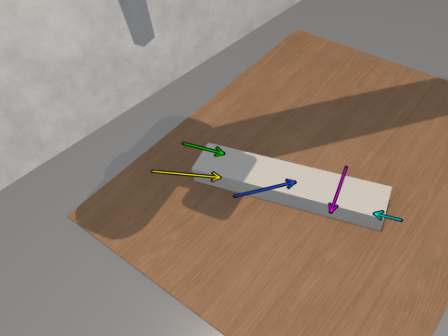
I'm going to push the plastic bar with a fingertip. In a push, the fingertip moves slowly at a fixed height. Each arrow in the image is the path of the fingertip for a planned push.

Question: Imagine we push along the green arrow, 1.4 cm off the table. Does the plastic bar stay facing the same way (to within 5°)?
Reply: Yes
